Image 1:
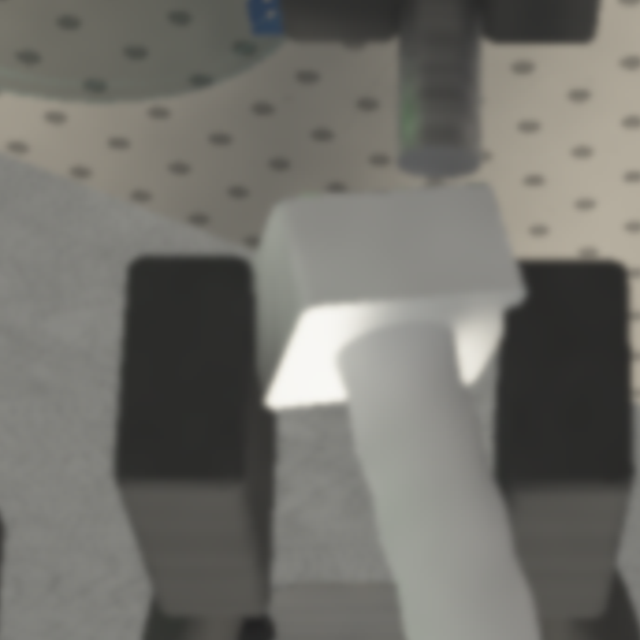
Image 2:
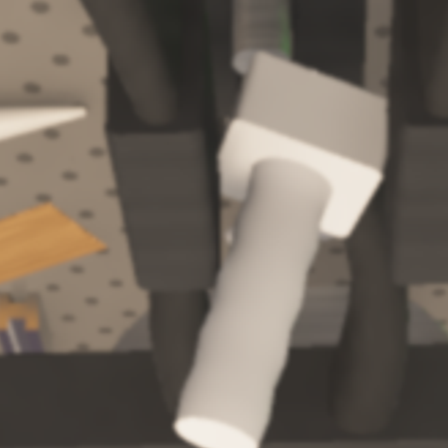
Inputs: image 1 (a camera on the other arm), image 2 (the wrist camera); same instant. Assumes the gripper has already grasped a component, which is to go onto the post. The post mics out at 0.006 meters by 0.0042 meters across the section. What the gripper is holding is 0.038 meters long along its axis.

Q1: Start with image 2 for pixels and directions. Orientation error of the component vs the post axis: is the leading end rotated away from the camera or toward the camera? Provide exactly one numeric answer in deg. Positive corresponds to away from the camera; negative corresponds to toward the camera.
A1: -1

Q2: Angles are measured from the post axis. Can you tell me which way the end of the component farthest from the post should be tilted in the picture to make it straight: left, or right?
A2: Right

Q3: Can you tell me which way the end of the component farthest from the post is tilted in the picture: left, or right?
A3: Left

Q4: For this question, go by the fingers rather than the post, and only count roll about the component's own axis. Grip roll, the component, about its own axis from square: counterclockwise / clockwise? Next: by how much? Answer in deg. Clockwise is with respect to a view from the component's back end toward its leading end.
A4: 16° clockwise

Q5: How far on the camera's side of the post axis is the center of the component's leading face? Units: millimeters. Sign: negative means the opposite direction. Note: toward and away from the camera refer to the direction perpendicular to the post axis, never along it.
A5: -0.1

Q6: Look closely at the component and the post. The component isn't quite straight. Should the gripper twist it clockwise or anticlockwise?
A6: anticlockwise

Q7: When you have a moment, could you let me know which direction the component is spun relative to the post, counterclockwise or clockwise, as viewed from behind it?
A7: Clockwise
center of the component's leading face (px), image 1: (363, 241)
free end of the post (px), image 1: (438, 162)
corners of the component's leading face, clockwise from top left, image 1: (275, 195), (495, 178), (442, 281), (236, 301)
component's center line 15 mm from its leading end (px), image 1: (417, 434)
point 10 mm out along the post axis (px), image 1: (438, 290)
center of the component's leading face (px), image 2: (312, 112)
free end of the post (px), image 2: (261, 62)
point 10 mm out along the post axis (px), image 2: (262, 142)
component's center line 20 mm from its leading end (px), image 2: (263, 277)
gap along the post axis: 6.3 mm
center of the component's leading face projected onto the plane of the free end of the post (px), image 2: (311, 62)
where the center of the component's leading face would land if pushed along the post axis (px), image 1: (365, 161)
